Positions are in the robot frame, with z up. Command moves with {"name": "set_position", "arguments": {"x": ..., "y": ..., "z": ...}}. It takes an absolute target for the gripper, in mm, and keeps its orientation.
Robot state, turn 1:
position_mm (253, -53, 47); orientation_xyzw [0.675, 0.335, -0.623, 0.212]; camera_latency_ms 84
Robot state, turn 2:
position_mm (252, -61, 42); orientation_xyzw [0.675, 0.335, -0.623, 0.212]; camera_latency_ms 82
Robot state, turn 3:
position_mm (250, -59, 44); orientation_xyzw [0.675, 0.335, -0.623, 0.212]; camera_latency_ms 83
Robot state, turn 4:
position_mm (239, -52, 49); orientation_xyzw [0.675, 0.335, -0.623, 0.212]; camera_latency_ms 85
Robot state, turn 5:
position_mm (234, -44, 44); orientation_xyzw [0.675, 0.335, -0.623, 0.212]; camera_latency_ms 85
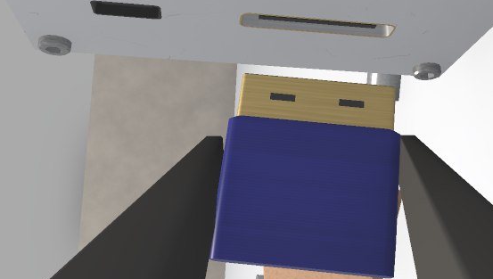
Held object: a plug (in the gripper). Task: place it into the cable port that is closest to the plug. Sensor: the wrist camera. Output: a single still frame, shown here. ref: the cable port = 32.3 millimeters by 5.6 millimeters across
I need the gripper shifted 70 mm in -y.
{"name": "set_position", "arguments": {"x": 234, "y": -114, "z": 44}}
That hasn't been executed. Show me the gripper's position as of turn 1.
(253, -53, 47)
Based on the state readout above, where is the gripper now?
(234, -44, 44)
